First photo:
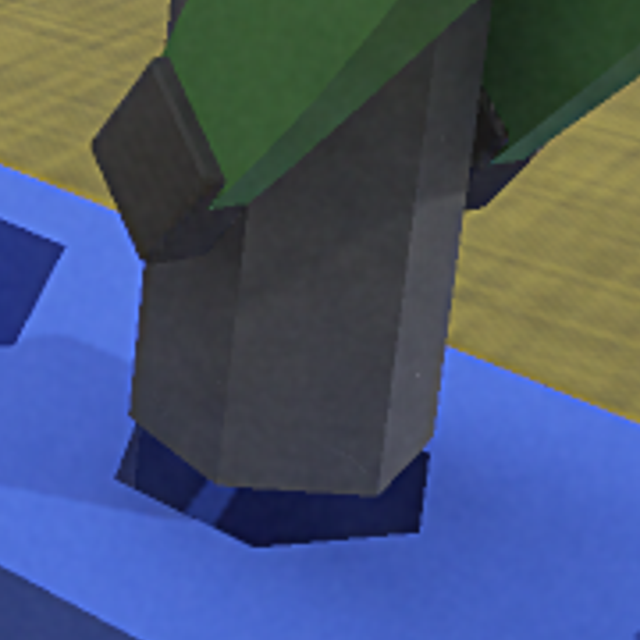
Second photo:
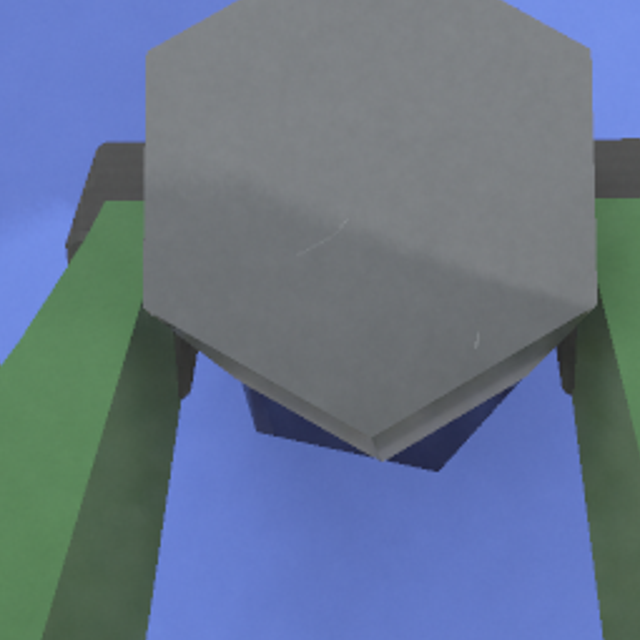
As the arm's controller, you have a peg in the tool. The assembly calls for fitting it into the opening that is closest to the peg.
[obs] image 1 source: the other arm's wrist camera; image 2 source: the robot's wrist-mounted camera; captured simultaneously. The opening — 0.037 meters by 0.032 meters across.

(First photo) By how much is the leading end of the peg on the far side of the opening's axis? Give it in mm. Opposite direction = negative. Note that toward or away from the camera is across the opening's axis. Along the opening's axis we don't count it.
-0.3
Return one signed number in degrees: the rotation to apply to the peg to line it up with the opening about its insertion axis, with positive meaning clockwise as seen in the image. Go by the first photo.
-17.1
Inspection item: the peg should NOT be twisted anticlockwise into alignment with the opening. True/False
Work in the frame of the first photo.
False
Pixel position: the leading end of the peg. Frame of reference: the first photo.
(281, 426)
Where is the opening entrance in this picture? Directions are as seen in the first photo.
(275, 466)
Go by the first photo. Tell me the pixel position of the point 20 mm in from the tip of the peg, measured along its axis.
(301, 253)
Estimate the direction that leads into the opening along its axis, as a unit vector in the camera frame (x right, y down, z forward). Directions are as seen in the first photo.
[-0.08, 0.96, 0.26]
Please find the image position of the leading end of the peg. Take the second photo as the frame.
(381, 293)
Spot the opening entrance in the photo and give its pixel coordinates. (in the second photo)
(382, 295)
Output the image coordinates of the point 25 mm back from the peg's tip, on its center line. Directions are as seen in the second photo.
(377, 258)
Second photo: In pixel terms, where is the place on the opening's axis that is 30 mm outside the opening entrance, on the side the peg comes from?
(378, 254)
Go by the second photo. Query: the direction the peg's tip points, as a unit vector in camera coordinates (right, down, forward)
[-0.02, 0.15, 0.99]
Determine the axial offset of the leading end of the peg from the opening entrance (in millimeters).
4.9
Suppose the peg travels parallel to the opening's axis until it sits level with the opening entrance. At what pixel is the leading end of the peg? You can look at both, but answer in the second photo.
(381, 298)
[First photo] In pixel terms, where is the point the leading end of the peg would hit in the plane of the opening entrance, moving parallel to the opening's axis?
(276, 467)
